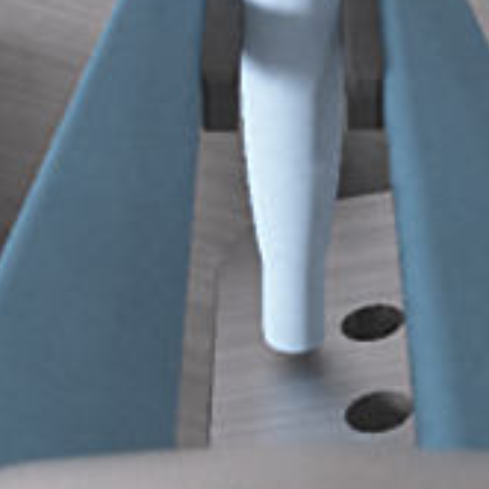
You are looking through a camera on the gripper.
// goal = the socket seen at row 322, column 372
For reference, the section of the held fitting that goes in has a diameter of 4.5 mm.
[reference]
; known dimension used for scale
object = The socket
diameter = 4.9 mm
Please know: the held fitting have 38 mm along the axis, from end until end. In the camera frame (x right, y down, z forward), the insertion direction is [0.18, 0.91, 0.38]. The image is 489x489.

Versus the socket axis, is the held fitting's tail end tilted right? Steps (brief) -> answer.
Tip at [295, 335]
20 mm back along its center line: [292, 91]
If it were straight, that would be at [242, 96]
The difference has a component of 50.9 px right
At about 14.36 px/mm, that's 50.9 / 14.36 = 3.5 mm
Its tail end leans asin(3.5 / 20) = 10° that way, so its tip points left
Final answer: Yes
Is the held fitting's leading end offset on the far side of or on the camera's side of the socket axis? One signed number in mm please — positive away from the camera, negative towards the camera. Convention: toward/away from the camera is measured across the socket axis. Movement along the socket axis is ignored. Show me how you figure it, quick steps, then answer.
Tip at [295, 335], socket at [372, 322]
Gap along the axis ≈ 1.3 mm
Pushed straight in, it lands at [298, 350]
Its miss has a component of 10.6 px towards the camera
Scale that way ≈ 7.61 px/mm
Offset = 10.6 / 7.61 = 1.4 mm
Final answer: -1.4
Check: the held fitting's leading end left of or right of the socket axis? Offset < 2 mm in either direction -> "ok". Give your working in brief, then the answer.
Tip at [295, 335], socket at [372, 322]
Gap along the axis ≈ 1.3 mm
Pushed straight in, it lands at [298, 350]
Its miss has a component of 78.1 px left
Scale that way ≈ 13.54 px/mm
Offset = 78.1 / 13.54 = 5.8 mm
Final answer: Left
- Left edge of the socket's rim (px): [340, 329]
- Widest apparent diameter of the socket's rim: 65 px
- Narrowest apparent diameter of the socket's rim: 36 px
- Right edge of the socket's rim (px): [404, 315]
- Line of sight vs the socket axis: 57°
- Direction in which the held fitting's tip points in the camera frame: [0.00, 0.93, 0.37]
